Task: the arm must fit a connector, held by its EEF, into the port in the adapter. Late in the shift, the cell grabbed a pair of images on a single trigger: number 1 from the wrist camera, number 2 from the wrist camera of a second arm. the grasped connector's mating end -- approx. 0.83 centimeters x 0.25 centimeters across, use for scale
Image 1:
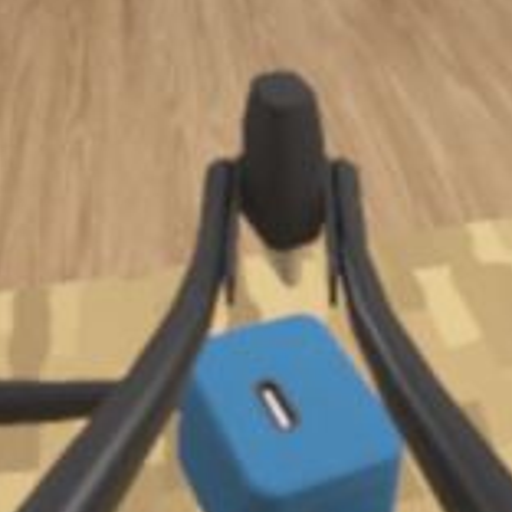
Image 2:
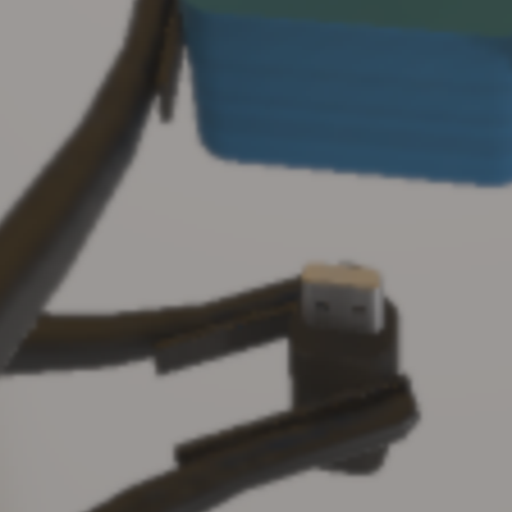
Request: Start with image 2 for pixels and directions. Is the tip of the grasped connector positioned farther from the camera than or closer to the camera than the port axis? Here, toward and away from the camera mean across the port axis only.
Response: closer

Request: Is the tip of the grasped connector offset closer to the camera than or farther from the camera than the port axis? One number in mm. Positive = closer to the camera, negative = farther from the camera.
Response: +2

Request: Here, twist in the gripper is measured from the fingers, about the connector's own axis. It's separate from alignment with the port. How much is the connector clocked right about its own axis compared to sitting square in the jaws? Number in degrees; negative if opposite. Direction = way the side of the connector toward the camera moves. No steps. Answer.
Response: -26

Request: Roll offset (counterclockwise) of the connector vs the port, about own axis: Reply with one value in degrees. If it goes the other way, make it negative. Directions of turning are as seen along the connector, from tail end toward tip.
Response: 0

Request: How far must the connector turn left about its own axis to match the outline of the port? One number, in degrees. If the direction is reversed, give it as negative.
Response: 0
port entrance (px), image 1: (276, 403)
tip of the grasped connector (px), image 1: (281, 269)
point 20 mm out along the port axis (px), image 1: (287, 284)
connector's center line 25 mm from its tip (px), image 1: (282, 101)
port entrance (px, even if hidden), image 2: (356, 93)
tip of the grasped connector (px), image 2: (341, 274)
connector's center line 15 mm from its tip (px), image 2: (344, 372)
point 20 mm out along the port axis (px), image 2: (361, 230)
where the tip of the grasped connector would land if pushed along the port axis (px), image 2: (332, 109)
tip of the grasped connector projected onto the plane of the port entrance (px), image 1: (268, 417)

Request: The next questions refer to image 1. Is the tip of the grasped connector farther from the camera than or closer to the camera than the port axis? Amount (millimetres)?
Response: closer, 3 mm

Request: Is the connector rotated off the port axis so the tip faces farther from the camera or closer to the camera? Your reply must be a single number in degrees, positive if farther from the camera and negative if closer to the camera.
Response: +2
